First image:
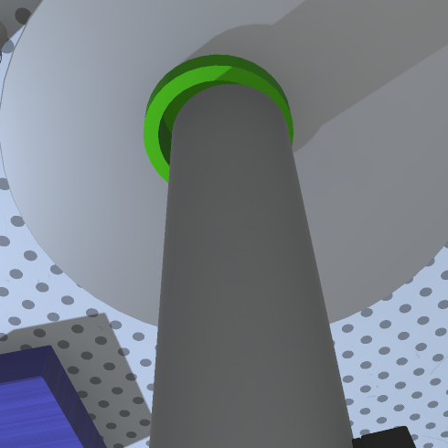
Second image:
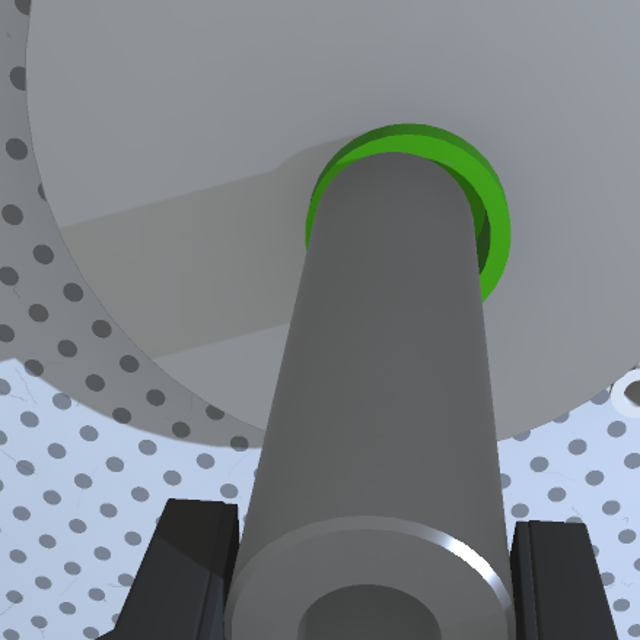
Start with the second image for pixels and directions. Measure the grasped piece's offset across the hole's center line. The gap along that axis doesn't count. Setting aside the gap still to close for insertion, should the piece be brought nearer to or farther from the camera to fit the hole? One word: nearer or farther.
farther

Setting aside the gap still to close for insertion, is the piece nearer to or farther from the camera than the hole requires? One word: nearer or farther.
nearer

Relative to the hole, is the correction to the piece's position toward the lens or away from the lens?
Away from the lens

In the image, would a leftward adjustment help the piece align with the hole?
No

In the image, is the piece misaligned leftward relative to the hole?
Yes
